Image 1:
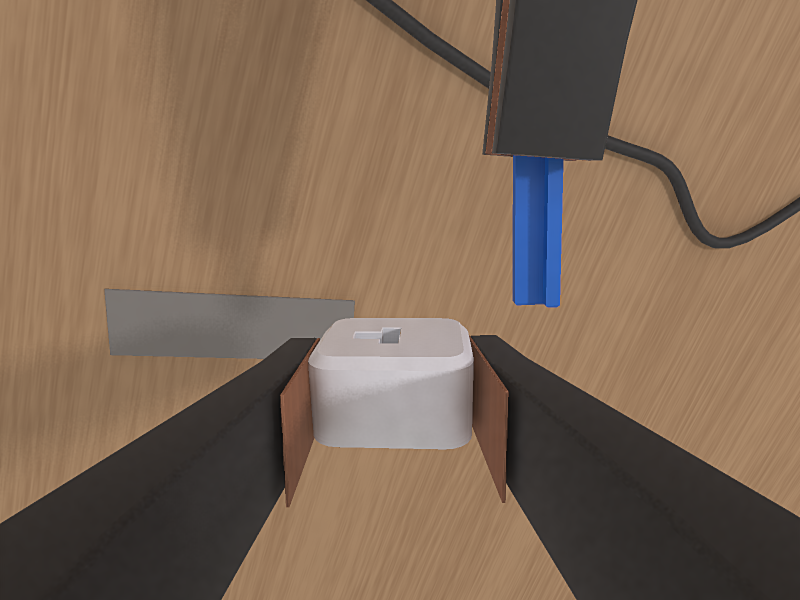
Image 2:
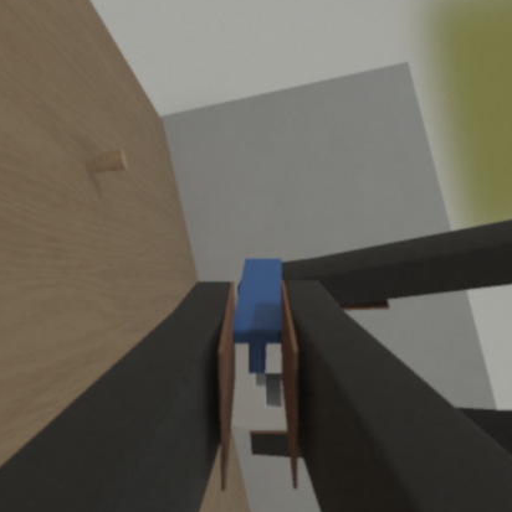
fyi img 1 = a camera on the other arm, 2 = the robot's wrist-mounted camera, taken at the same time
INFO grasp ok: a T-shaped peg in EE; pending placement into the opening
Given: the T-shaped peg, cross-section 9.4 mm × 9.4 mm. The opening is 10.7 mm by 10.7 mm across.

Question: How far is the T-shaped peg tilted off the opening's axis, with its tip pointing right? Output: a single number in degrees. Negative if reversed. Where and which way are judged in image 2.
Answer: 2
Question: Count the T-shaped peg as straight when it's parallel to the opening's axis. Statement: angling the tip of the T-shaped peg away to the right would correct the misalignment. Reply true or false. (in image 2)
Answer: false
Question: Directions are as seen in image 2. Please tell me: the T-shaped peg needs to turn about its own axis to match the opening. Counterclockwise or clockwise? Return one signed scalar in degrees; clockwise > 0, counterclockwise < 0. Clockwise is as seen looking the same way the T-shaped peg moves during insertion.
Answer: 1
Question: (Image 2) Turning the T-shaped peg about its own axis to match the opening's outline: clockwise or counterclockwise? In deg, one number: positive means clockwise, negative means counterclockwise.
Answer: 1
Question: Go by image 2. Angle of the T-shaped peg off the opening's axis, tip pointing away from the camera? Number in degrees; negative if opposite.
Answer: -2
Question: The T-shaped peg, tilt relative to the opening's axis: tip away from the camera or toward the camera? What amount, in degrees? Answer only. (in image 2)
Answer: Toward, 2°
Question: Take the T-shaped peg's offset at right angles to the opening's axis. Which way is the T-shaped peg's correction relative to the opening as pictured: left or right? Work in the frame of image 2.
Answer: Right
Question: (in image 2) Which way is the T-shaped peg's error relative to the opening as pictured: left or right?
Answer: Left
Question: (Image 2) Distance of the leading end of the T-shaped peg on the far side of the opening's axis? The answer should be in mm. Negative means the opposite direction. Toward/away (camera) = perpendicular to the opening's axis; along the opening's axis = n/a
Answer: -37.0
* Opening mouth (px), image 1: (376, 335)
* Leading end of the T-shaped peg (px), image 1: (534, 303)
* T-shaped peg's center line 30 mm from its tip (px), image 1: (535, 171)
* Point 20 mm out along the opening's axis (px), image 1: (373, 251)
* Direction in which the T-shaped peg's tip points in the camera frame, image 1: [0.05, 0.97, 0.23]
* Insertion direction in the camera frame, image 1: [0.02, 0.96, 0.27]
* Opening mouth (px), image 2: (273, 390)
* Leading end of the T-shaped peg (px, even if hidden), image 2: (263, 275)
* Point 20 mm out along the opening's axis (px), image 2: (276, 429)
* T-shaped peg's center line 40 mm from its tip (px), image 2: (257, 344)
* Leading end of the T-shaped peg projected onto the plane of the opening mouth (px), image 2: (263, 267)
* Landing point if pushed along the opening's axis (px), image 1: (532, 330)
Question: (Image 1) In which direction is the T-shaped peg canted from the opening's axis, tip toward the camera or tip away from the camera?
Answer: Toward
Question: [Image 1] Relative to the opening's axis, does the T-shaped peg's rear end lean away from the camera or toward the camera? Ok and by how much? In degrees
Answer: Away, 2°
